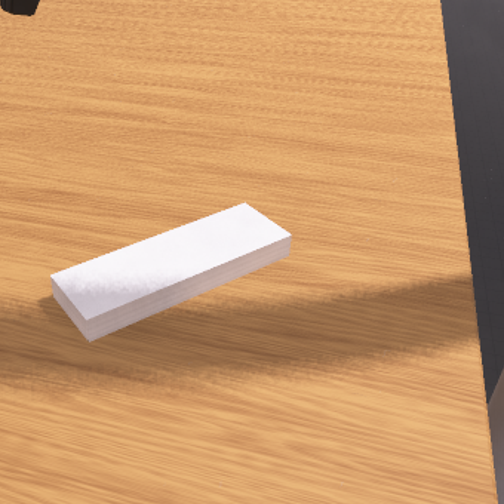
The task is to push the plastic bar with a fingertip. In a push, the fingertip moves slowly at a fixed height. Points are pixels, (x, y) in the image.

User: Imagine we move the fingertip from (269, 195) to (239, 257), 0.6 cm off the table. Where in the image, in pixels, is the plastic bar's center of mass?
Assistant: (175, 265)

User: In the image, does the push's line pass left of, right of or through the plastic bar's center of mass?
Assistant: Right of it

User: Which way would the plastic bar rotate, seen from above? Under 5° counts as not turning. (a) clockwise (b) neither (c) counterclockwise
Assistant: a
